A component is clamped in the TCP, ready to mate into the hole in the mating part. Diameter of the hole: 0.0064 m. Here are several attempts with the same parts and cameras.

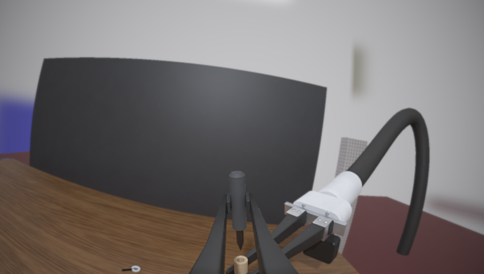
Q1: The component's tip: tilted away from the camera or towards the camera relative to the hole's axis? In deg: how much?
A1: 0 degrees
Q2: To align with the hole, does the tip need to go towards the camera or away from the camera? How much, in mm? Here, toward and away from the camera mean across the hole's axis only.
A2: 0 mm
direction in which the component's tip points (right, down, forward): [0.04, 0.99, 0.15]

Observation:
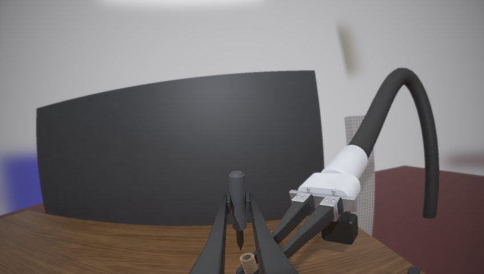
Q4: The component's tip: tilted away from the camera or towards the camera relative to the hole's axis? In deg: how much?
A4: away, 4 degrees
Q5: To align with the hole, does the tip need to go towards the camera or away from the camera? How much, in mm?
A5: towards, 7 mm
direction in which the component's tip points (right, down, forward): [0.04, 0.99, 0.15]

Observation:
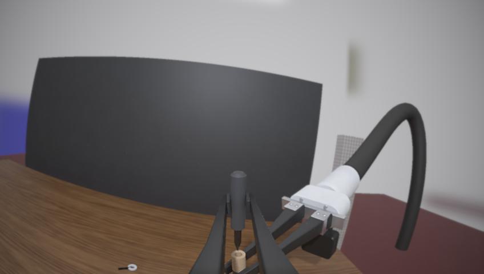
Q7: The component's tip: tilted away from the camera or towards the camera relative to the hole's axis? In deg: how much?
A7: 0 degrees
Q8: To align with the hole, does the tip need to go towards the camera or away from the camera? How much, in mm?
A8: towards, 1 mm
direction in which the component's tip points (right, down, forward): [-0.02, 0.99, 0.15]

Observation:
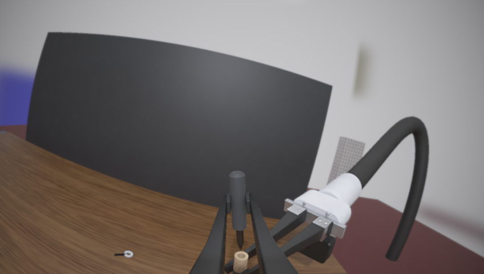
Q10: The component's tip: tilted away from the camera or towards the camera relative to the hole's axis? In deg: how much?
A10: towards, 2 degrees
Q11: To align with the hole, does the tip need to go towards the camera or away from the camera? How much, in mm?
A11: 0 mm
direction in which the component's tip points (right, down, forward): [0.04, 0.99, 0.15]

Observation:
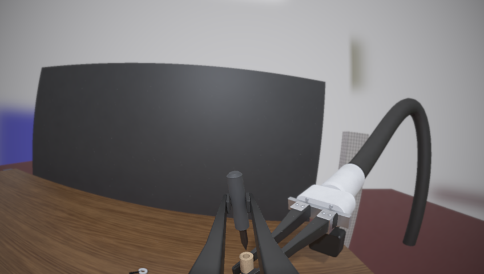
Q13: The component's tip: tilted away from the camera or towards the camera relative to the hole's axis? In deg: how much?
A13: 0 degrees
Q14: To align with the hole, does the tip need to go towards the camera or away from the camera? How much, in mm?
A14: away, 2 mm
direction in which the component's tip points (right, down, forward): [0.13, 0.98, 0.15]

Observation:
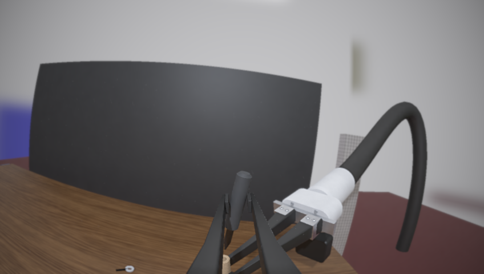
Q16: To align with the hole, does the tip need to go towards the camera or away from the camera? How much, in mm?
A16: 0 mm
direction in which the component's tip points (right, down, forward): [-0.23, 0.97, 0.12]
